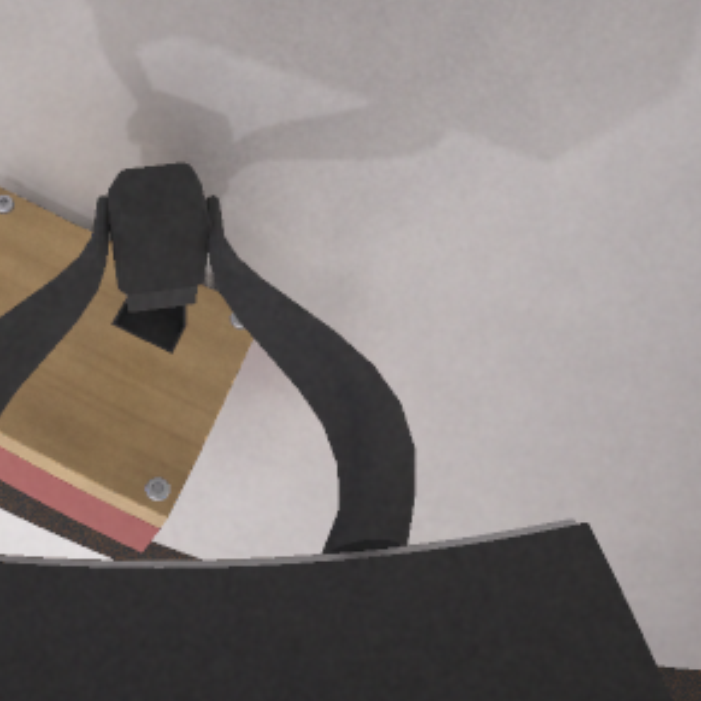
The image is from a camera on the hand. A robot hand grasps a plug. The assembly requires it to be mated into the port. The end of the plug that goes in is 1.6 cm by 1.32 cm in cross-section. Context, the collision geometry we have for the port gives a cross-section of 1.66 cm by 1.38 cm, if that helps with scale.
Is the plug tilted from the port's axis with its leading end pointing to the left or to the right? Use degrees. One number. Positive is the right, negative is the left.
7
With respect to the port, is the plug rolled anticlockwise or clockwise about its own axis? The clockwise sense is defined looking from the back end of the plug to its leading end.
anticlockwise
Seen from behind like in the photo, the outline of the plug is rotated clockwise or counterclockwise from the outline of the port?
counterclockwise
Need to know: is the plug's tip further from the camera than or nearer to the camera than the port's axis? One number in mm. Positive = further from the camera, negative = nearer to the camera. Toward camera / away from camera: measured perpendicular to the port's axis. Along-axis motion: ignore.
-4.6
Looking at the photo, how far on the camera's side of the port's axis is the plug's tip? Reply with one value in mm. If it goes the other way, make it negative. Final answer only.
4.6
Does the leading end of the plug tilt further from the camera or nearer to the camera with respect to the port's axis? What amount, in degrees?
nearer, 1°
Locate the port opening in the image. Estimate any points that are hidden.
(153, 316)
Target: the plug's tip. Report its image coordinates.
(158, 285)
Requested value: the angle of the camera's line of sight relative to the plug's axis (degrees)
31°
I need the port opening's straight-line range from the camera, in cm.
21.0 cm
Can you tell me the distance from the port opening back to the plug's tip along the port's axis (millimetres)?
26.4 mm
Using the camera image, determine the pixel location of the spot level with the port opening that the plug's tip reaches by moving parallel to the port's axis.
(146, 330)
